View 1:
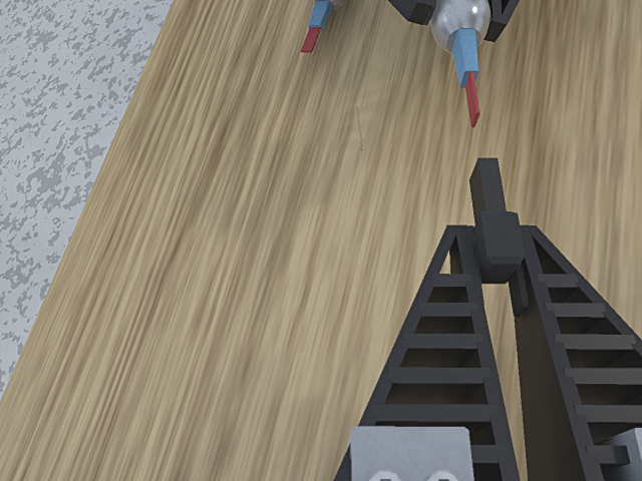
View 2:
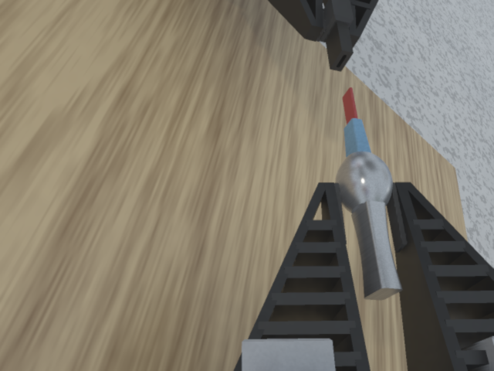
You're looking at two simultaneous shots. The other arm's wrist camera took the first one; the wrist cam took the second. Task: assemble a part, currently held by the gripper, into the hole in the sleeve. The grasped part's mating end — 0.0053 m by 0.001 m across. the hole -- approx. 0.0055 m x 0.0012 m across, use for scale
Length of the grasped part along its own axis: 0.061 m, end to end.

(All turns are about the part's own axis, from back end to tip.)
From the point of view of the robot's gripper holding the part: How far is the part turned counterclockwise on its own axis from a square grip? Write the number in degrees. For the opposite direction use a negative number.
-16
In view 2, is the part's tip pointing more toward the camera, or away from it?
Away
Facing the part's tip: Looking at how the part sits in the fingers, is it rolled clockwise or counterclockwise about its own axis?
Counterclockwise
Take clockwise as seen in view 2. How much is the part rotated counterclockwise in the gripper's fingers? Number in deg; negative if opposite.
-16
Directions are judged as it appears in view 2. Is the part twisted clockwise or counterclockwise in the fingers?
Clockwise
